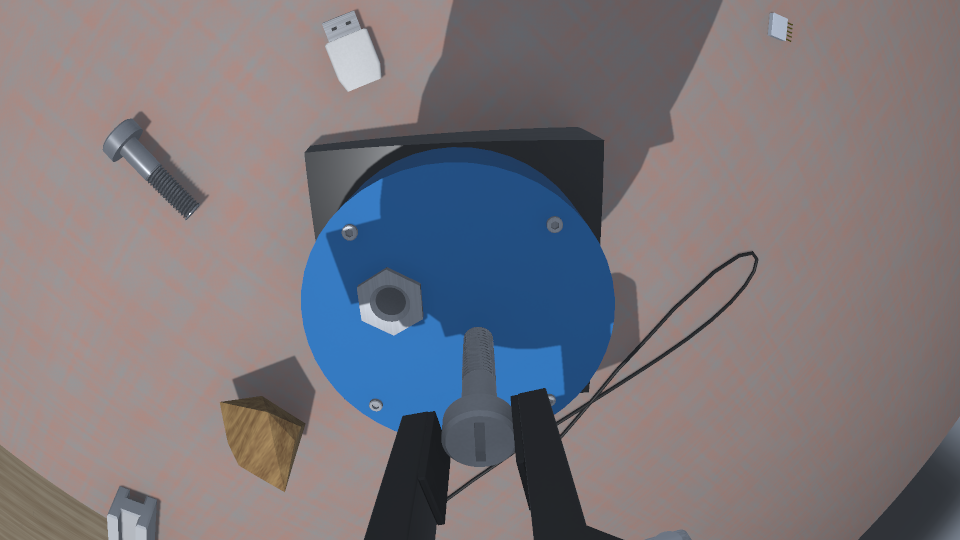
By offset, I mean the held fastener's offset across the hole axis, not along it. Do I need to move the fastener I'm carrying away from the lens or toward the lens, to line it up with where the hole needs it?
I need to move it toward the lens.
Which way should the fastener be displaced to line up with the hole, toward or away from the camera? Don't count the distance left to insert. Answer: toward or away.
toward
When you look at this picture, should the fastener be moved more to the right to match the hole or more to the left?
left
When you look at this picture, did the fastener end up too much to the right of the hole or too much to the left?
right
